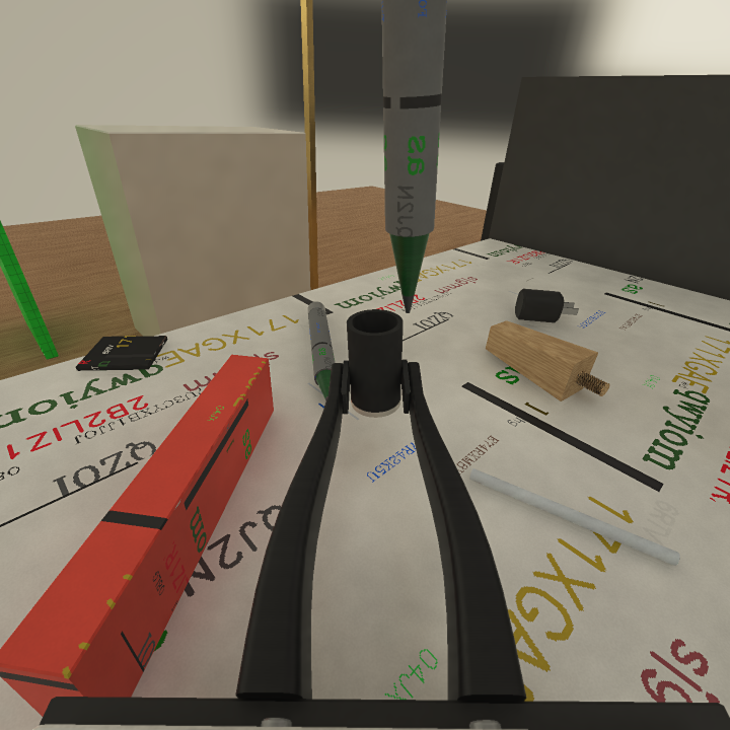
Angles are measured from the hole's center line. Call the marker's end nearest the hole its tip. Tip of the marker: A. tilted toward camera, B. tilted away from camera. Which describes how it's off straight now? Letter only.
B

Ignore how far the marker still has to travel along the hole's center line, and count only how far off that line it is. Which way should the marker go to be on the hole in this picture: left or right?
left

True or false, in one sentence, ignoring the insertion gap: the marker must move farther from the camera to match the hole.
False, it must not move farther from the camera.

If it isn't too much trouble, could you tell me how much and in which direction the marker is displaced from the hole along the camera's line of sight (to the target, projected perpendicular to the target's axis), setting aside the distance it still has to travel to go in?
7.2 mm away from the camera
